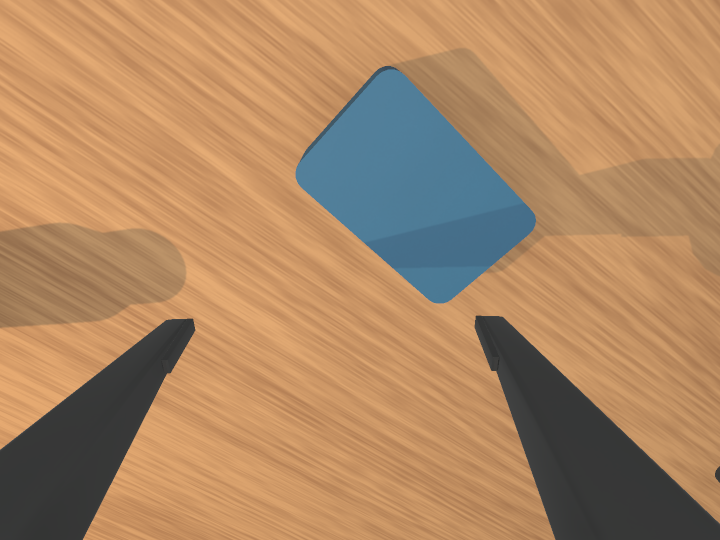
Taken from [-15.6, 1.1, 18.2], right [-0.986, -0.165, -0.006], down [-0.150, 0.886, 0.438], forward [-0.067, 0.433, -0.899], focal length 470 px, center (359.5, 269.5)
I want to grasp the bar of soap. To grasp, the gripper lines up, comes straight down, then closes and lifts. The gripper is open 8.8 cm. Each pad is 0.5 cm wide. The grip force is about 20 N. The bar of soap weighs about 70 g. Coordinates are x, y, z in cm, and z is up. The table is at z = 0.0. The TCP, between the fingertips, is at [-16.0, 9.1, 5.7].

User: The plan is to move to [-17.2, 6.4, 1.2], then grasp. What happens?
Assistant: A finger hits the bar of soap on the way in.
